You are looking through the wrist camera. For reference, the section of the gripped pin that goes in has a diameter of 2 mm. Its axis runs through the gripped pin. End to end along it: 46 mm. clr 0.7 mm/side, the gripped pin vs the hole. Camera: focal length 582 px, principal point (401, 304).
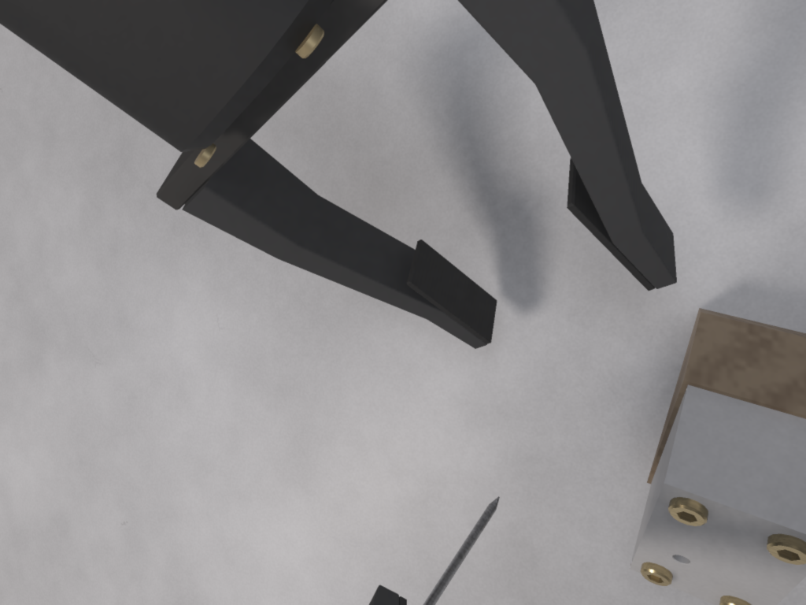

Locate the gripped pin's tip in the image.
(499, 496)
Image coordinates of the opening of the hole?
(681, 559)
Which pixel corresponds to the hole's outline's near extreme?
(683, 556)
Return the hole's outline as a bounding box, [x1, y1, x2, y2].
[672, 555, 690, 564]
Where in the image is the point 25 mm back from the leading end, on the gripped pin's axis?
(437, 591)
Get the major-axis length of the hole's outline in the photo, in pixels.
18 px
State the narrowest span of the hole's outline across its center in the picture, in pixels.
7 px
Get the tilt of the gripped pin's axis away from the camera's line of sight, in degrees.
65 degrees
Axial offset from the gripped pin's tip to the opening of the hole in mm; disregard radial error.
7 mm
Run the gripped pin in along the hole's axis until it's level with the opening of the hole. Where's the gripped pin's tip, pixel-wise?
(510, 471)
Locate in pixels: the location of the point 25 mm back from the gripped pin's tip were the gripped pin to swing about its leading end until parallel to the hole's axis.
(453, 603)
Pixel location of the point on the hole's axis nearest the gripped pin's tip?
(675, 590)
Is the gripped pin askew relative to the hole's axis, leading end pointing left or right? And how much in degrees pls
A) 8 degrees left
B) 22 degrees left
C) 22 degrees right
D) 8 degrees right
D
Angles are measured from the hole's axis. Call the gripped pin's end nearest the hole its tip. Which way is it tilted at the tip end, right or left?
right
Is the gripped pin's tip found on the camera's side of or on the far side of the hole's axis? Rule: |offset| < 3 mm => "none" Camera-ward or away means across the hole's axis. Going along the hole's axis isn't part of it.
Camera's side
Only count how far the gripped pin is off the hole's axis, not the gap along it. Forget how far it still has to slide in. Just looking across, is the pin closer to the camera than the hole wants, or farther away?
closer
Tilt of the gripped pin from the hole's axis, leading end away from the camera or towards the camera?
Away
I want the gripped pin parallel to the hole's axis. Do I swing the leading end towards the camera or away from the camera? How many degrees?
Towards, 3 degrees
